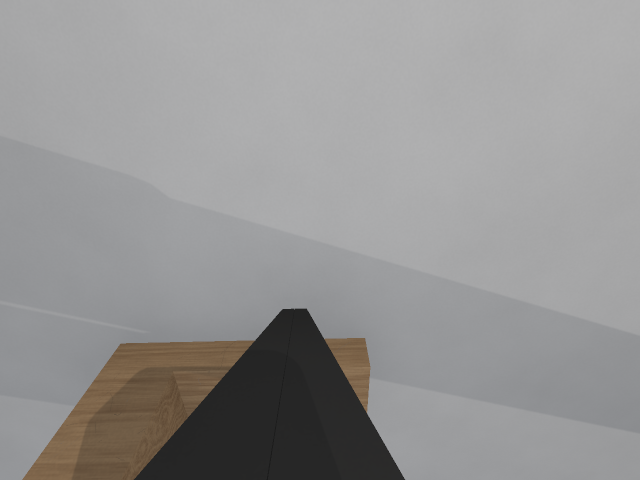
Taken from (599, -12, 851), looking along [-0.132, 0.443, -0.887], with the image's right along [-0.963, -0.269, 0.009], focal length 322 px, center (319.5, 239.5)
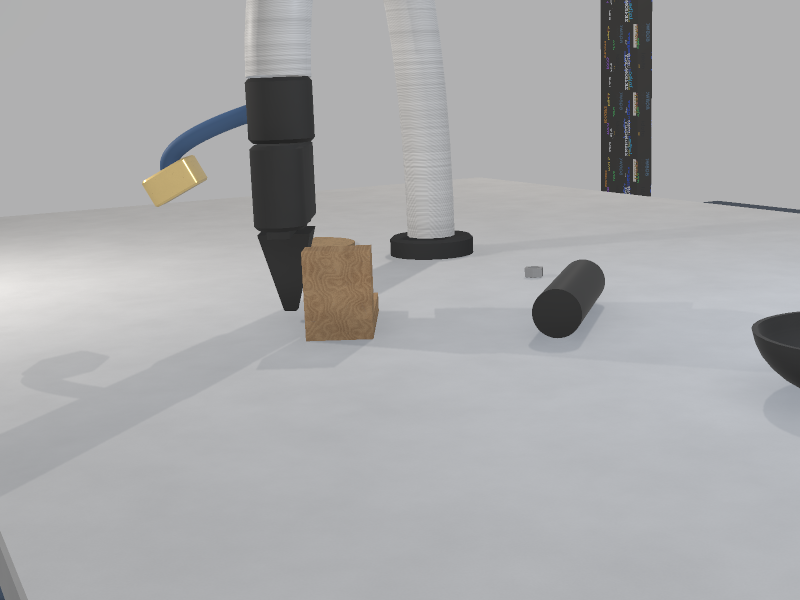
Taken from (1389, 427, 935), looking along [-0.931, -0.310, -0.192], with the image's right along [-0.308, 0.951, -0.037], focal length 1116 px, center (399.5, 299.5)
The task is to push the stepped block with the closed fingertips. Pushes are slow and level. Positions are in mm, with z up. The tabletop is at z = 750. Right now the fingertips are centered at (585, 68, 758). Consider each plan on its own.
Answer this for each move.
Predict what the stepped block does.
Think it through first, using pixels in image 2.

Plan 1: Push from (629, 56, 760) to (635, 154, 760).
Center of mass: (341, 300)
Path: (253, 319) to (371, 325)
Looking along the push, its line passes 20 mm right of the center of mass.
Pushing on the right turns it counterclockwise.
Answer: It slides, and turns counterclockwise by about 65° (seen from above).

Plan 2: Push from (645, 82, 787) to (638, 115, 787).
Center of mass: (341, 300)
Path: (274, 288) to (319, 287)
Looking along the push, its line passes 23 mm right of the center of mass.
Pushing on the right turns it counterclockwise.
Answer: It slides, and turns counterclockwise by about 15° (seen from above).

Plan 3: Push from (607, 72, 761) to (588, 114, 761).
Center of mass: (341, 300)
Path: (283, 312) to (343, 308)
Looking along the push, its line passes 26 mm left of the center of mass.
Pushing on the left turns it clockwise.
Answer: It slides, and turns clockwise by about 30° (seen from above).

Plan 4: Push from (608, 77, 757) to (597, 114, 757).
Center of mass: (341, 300)
Path: (289, 318) to (339, 316)
Looking along the push, its line passes 17 mm left of the center of mass.
Pushing on the left turns it clockwise.
Answer: It slides, and turns clockwise by about 25° (seen from above).

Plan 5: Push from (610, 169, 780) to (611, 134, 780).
Center of mass: (341, 300)
Path: (400, 292) to (356, 291)
Looking along the push, its line passes 1 mm right of the center of mass.
That leaves almost no lever to turn it.
Answer: It slides along with almost no turn.

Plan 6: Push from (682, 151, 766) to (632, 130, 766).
Center of mass: (341, 300)
Path: (344, 331) to (342, 315)
The line of the push goes through the center of mass.
That leaves almost no lever to turn it.
Answer: It slides along with almost no turn.
